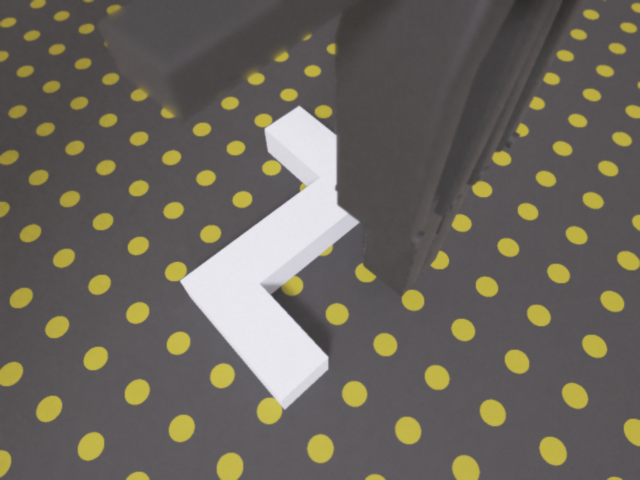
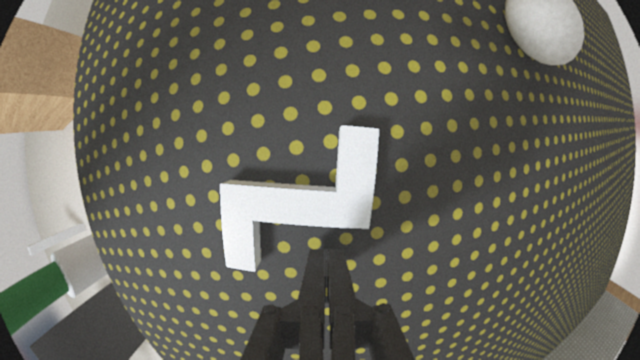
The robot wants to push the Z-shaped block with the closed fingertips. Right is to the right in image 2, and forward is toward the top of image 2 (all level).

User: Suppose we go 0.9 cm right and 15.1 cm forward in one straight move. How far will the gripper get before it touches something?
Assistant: About 1.6 cm
